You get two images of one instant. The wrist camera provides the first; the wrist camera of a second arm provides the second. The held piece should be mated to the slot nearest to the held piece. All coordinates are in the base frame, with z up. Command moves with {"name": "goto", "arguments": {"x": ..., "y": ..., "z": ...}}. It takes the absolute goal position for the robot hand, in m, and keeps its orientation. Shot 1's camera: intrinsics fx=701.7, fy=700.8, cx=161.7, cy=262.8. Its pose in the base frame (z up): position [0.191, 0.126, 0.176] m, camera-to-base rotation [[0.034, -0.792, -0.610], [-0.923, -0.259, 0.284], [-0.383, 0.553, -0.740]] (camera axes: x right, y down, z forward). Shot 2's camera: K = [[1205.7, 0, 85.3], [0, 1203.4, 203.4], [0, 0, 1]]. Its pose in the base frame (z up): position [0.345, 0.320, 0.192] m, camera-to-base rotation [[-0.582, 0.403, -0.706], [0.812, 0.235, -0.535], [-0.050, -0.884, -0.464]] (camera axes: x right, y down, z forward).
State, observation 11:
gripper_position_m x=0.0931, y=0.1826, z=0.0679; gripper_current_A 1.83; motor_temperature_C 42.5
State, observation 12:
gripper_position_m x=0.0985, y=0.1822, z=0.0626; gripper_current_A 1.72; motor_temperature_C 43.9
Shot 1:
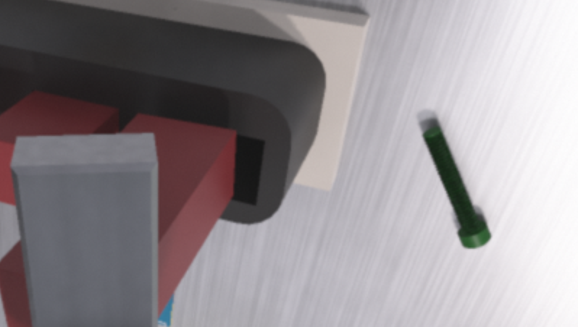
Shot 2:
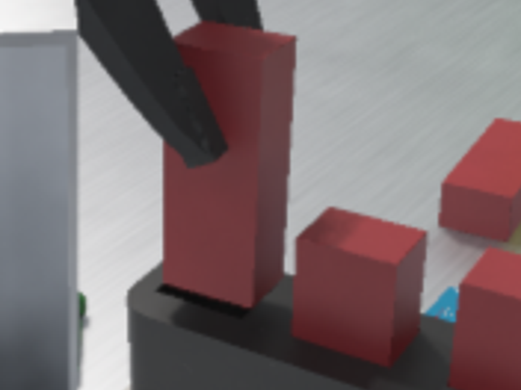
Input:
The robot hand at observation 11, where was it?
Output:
x=0.0931, y=0.1826, z=0.0679

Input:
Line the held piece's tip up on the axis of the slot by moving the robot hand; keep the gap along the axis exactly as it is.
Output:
{"name": "goto", "arguments": {"x": 0.0938, "y": 0.1770, "z": 0.0626}}
